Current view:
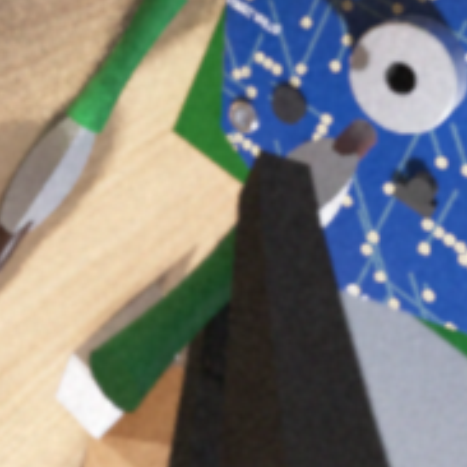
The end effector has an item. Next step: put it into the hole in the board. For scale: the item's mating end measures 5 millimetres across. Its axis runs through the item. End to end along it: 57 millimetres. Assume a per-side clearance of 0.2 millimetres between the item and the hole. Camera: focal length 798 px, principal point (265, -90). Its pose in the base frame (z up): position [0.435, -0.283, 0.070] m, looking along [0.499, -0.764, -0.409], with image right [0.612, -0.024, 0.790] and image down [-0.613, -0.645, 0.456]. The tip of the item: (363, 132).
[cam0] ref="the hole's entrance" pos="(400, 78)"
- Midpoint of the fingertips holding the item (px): (252, 222)
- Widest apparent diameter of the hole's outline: 33 px
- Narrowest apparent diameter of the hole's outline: 29 px
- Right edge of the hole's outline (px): (415, 80)
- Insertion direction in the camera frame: [0.49, -0.06, 0.87]
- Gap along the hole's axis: 12.5 mm
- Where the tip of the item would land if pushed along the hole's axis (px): (390, 111)
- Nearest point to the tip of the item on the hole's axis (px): (374, 97)

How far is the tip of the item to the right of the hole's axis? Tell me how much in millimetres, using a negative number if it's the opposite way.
-1.8

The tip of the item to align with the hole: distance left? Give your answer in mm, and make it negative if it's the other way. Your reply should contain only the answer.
-1.8

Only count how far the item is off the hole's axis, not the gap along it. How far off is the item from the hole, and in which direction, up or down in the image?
6.1 mm down

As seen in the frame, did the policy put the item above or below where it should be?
Below

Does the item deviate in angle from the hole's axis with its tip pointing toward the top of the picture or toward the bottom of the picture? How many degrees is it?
Up, 11°

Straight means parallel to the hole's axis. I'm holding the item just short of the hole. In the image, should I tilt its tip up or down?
Down

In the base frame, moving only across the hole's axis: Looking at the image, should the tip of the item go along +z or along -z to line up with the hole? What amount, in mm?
-z, 1.0 mm

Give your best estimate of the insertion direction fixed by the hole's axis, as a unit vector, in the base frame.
[0.77, -0.64, 0.00]

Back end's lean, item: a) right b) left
b

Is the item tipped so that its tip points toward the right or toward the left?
Its tip points toward the right.

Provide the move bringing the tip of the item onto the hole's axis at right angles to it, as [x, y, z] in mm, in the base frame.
[4.0, 4.8, -1.0]
